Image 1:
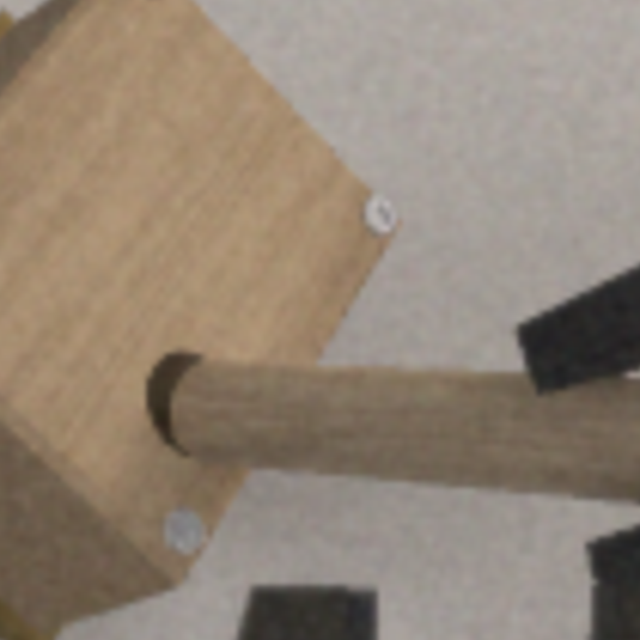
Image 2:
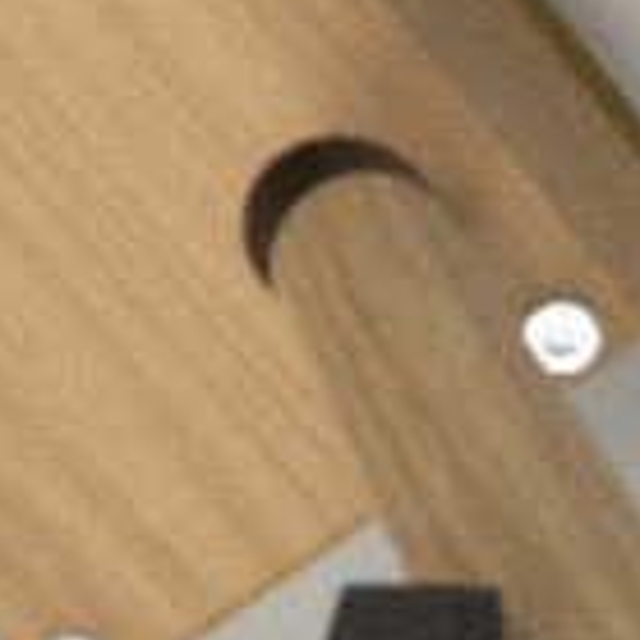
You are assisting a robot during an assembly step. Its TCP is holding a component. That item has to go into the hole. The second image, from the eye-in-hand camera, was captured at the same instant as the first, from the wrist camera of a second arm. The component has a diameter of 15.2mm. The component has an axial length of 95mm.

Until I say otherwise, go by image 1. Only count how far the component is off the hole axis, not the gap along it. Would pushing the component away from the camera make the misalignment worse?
No
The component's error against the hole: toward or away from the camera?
Toward
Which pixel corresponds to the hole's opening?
x=192, y=404
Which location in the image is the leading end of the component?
x=203, y=411
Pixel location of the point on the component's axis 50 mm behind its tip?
x=446, y=427
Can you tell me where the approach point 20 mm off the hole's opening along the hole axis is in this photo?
x=273, y=368
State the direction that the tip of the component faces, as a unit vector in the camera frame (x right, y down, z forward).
[-0.72, -0.04, 0.70]
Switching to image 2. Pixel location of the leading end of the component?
x=360, y=252
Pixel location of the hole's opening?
x=342, y=230
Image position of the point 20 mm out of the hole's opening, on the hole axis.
x=313, y=325
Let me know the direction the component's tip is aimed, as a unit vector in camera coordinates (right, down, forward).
[-0.29, -0.39, 0.88]
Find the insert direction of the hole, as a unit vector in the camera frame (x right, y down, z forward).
[0.01, -0.40, 0.92]
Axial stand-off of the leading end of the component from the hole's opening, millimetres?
3.0 mm
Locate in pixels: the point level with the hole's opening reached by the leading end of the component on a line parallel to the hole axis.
x=364, y=239
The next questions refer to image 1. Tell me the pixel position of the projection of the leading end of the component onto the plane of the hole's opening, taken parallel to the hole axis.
x=191, y=416
